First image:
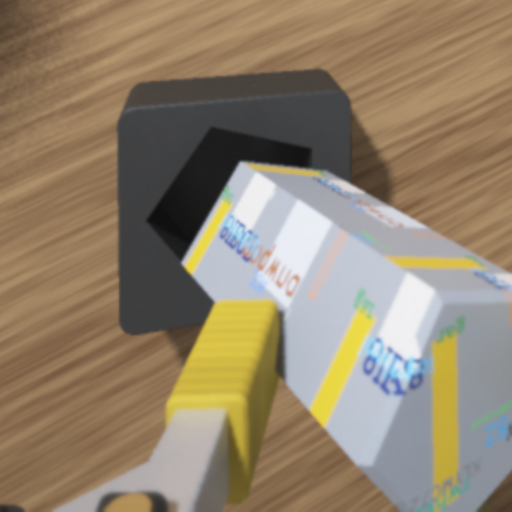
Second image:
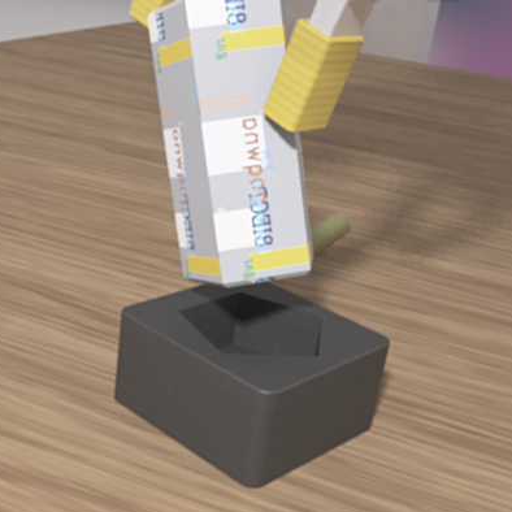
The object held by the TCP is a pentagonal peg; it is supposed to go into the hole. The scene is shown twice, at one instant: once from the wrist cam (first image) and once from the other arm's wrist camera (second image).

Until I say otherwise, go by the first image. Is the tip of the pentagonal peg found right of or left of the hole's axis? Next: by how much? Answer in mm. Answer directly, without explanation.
4.0 mm right

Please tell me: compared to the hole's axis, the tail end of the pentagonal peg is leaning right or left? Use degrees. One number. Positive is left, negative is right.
-20

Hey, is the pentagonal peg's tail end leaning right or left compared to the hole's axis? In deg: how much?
20 degrees right

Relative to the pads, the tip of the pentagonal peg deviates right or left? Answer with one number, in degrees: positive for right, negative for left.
-36

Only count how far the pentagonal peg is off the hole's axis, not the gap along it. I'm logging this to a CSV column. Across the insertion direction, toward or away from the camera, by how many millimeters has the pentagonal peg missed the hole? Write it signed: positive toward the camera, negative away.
-2.2

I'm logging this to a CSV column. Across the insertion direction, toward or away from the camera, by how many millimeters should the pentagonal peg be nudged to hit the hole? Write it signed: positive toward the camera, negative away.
2.2
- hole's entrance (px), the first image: (240, 208)
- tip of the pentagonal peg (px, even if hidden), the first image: (264, 235)
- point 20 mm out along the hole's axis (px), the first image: (246, 247)
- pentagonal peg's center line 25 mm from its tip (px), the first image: (321, 282)
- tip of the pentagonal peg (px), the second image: (254, 273)
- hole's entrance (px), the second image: (256, 324)
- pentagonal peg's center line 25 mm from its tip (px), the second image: (242, 175)
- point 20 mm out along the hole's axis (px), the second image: (267, 251)
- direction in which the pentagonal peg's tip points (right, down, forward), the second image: [0.14, 0.97, 0.18]
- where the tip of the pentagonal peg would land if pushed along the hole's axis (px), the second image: (247, 316)
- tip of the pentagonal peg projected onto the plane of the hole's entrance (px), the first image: (259, 212)
